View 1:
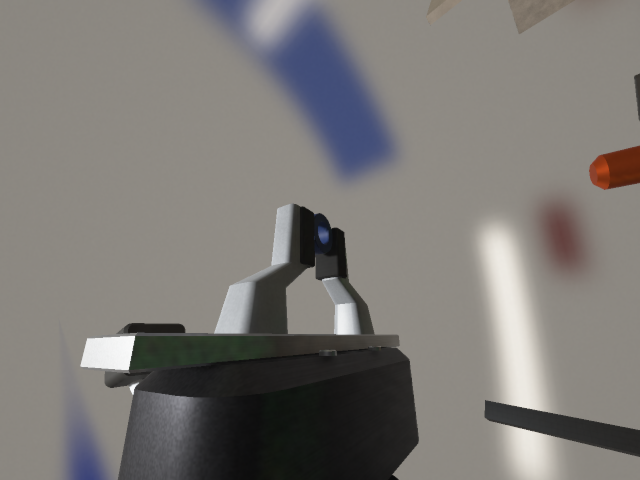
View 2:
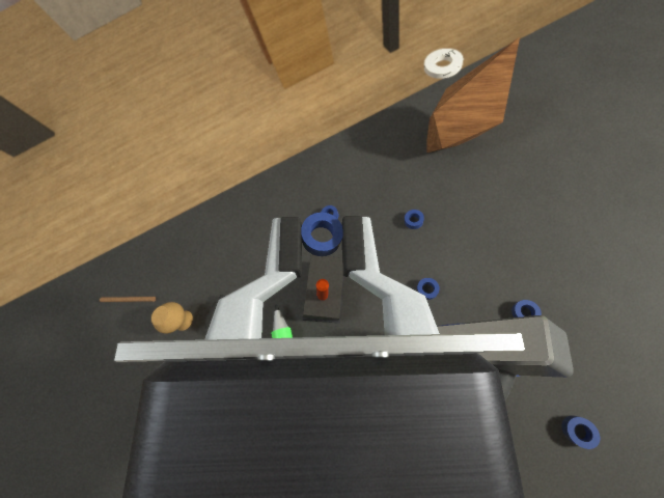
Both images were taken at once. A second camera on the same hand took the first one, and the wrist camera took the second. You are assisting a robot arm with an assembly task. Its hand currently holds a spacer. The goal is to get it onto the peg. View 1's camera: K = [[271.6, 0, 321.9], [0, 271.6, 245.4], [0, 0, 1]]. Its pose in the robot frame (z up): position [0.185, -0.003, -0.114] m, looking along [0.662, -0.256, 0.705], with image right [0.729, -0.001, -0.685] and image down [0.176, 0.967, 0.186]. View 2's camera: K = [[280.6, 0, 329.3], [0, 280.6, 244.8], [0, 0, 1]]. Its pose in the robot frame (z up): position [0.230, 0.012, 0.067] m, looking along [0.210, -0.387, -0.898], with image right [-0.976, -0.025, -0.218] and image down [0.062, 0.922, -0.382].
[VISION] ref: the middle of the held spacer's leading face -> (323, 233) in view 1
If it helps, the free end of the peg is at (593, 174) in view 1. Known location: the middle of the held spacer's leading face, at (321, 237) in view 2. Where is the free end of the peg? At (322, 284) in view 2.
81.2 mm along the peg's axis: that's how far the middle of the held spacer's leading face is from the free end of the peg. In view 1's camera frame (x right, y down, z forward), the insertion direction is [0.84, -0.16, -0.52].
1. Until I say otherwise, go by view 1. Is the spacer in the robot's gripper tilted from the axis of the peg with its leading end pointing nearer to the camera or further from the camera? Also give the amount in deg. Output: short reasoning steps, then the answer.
If it were straight, the spacer would be seen about 121° from end-on
It's seen about 117° from end-on
Its tail end leans 121 - 117 = 4° nearer to the camera, so its leading end points further from the camera
Final answer: further, 4 degrees
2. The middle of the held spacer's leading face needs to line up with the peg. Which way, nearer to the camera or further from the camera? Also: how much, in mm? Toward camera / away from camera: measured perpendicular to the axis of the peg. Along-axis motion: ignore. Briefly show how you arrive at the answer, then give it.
View 1: leading end at (323, 233), peg at (593, 174)
View 2: leading end at (321, 237), peg at (322, 284)
Let g be the gap along the axis, d the offset away from view 1's camera, and s the offset downward in view 1
s ≈ 0.1 mm
In view 1 it looks 78.7 mm out along the axis: 0.97 g + 0.25 d = 78.7
In view 2 it looks -0.1 mm across the axis (right is positive): -0.91 d - 0.41 s = -0.1
Solving: g = 81.1 mm, d = 0.1 mm
Final answer: nearer, 0.1 mm
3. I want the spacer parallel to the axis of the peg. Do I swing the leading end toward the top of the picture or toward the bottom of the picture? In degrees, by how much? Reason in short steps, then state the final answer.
Leading end at (323, 233)
10 mm back along its center line: (303, 236)
If it were straight, that would be at (304, 237)
The difference has a component of 0.5 px toward the top of the picture
At about 2.34 px/mm, that's 0.5 / 2.34 = 0.2 mm
Its tail end leans asin(0.2 / 10) = 1° that way, so its leading end points toward the bottom of the picture
Final answer: up, 1 degree
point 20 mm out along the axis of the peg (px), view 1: (499, 194)
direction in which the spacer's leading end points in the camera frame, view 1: [0.87, -0.14, -0.46]
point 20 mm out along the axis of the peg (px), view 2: (322, 276)
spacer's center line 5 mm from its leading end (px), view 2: (322, 233)
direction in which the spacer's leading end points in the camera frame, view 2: [-0.09, 0.36, 0.93]
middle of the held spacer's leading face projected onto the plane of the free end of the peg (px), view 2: (322, 284)
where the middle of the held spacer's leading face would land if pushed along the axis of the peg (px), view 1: (593, 175)
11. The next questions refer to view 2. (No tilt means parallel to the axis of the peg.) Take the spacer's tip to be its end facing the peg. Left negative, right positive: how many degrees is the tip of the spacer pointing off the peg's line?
-4°
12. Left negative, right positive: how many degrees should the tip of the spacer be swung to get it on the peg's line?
4°
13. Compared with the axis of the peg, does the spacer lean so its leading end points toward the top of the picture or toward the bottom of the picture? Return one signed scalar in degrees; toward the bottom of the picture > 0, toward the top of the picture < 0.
0
